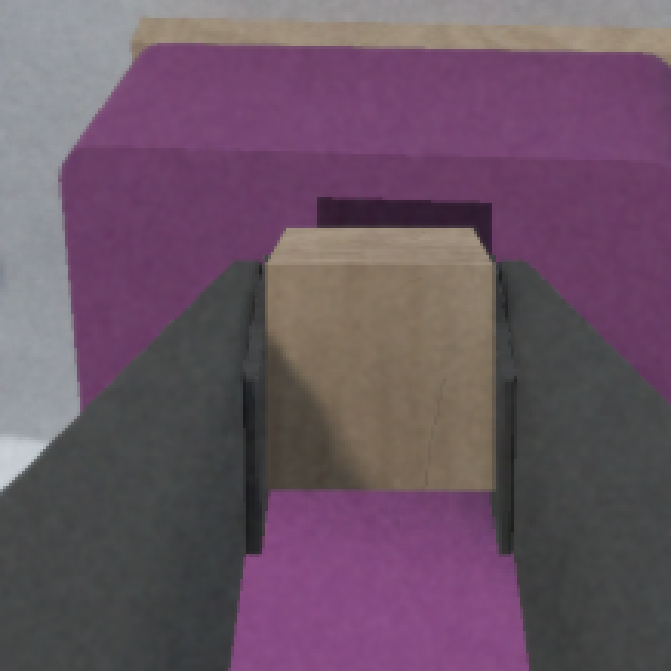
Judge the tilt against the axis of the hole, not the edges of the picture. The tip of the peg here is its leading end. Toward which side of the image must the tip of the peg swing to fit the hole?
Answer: Right
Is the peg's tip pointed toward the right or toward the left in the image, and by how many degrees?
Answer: Toward the left, 2.1°
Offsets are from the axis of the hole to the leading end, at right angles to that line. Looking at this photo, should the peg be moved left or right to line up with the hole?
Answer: It should be moved right.
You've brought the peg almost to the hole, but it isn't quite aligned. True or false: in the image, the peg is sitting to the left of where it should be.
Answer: True
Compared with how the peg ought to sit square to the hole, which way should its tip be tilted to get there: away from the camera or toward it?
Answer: Toward it
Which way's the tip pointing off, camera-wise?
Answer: Away from the camera.
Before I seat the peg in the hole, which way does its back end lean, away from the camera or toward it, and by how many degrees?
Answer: Toward the camera, by 21.7 degrees.
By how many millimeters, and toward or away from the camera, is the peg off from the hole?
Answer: 6.3 mm toward the camera.
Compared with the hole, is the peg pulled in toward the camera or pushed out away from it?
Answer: Pulled in
